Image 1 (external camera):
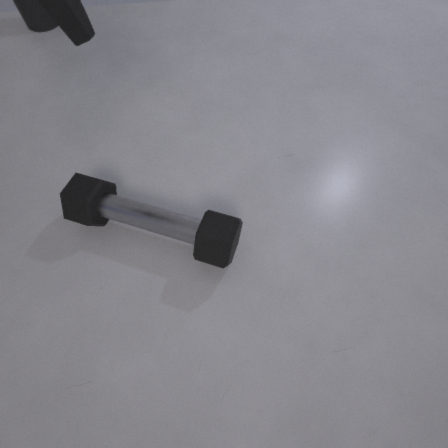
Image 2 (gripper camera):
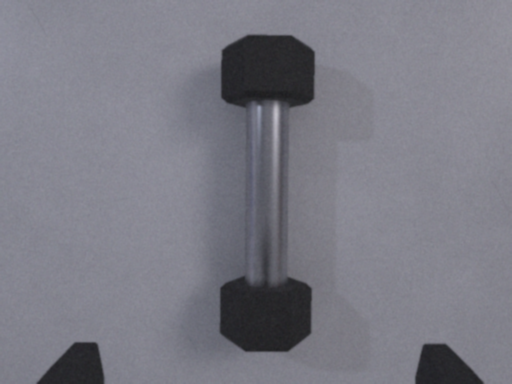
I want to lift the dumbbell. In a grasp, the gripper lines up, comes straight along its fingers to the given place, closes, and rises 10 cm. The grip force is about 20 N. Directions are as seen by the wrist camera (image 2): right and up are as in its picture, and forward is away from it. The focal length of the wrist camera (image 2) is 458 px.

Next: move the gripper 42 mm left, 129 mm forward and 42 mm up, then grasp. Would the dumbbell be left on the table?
Yes.
